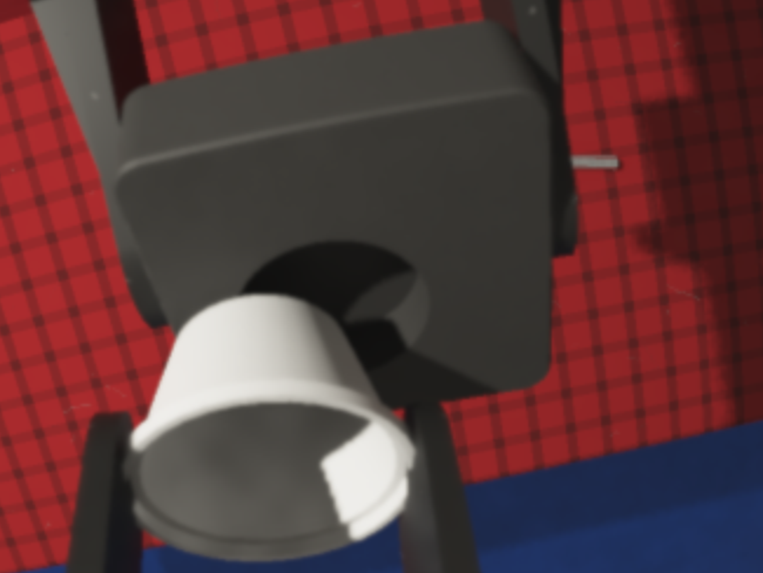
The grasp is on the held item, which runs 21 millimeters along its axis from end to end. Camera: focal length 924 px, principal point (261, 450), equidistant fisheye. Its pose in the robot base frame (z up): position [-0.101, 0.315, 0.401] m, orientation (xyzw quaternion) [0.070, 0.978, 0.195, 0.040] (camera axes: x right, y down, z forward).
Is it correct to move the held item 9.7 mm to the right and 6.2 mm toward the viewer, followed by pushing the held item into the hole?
Yes. It's already straight, so go ahead.
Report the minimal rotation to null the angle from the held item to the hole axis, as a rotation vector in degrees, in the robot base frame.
[1, 1, 0]
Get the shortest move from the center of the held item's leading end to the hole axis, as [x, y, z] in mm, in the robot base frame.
[-10.1, -4.7, 2.8]
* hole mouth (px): (332, 314)
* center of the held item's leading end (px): (260, 356)
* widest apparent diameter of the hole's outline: 195 px
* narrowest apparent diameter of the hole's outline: 137 px
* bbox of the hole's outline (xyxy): [235, 240, 429, 377]
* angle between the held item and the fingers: 3 deg
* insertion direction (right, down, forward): [-0.04, -0.80, 0.59]
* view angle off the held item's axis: 49 deg
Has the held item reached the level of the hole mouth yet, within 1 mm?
yes
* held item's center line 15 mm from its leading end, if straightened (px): (264, 449)
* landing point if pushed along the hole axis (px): (260, 353)
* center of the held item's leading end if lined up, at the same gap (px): (333, 317)
